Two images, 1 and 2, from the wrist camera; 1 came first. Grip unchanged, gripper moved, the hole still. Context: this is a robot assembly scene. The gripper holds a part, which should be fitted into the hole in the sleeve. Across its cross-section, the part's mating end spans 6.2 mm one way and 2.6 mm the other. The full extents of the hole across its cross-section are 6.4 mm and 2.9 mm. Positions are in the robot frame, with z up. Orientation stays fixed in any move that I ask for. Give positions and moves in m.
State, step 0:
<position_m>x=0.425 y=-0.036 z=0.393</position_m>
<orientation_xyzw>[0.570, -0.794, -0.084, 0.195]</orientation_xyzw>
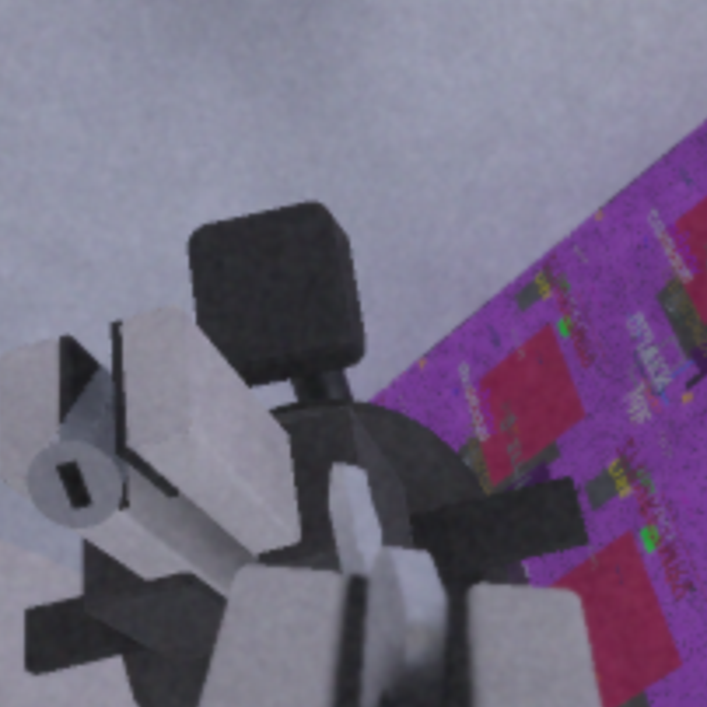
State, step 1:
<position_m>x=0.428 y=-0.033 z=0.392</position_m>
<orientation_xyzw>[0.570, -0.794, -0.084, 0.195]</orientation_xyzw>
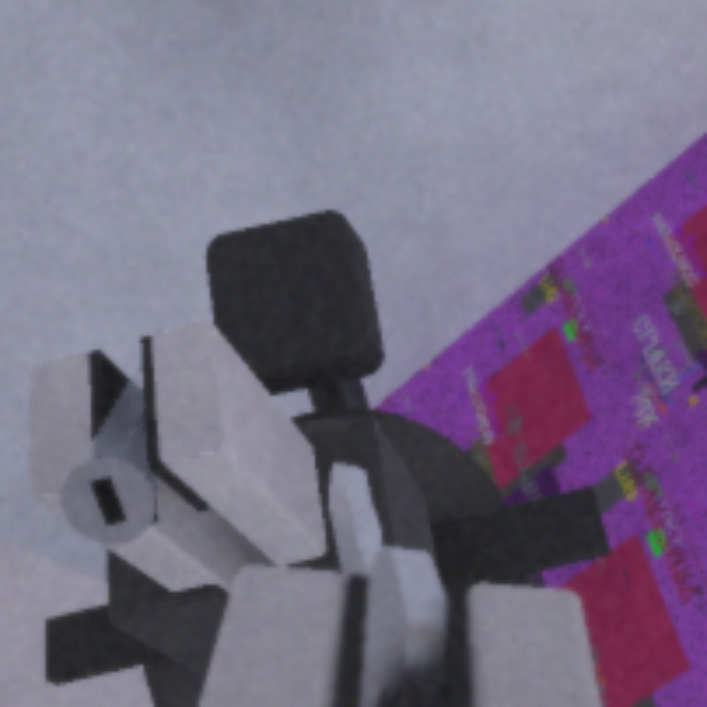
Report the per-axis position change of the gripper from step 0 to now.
x=0.003 y=0.003 z=-0.001
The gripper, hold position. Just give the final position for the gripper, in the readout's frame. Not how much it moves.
x=0.428 y=-0.033 z=0.392
